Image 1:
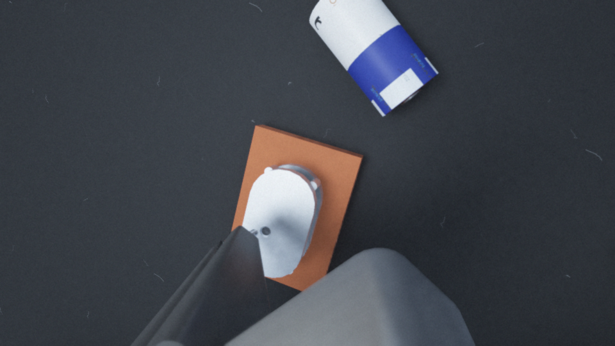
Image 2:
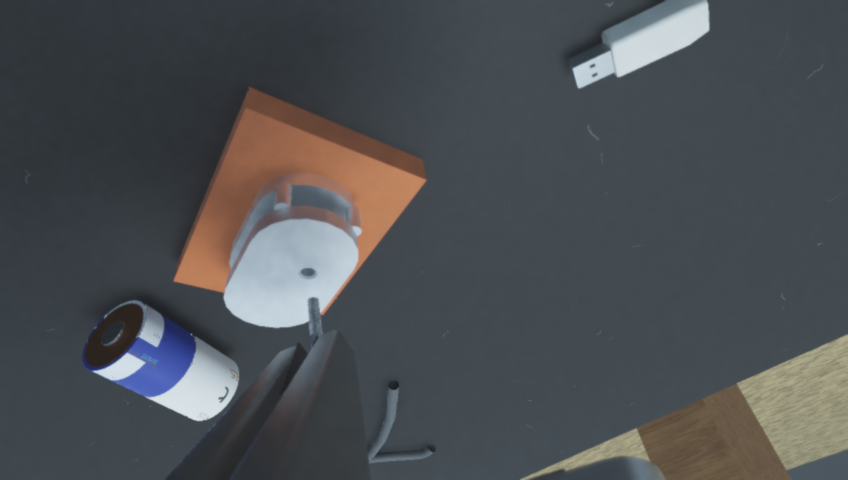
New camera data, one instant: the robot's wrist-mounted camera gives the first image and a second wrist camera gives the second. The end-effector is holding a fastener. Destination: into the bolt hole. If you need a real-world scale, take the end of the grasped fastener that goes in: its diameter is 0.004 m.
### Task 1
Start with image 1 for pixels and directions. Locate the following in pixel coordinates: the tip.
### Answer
[254, 232]

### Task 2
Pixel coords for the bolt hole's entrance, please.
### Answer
[265, 231]

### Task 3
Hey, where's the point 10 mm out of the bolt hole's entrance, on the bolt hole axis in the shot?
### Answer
[258, 238]

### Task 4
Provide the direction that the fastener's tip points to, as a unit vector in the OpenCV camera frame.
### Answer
[0.34, -0.11, 0.93]

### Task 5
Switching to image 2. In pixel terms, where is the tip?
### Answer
[313, 299]

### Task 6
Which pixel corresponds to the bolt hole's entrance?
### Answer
[308, 273]

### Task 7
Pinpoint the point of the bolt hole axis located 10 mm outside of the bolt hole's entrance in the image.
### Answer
[307, 297]

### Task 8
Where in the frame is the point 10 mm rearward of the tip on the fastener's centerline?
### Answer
[315, 325]

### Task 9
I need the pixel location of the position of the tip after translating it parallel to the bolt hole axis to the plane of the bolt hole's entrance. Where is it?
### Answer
[313, 278]

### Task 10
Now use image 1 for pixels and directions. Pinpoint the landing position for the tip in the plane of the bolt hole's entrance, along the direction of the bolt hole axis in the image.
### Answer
[261, 226]

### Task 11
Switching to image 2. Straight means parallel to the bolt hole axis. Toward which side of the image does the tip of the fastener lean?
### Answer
Left

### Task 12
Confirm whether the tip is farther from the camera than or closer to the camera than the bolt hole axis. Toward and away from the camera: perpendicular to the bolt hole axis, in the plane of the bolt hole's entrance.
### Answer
Farther

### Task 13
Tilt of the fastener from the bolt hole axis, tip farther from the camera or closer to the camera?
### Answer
Closer

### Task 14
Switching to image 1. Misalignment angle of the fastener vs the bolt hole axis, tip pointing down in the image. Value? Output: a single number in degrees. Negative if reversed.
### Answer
3.8
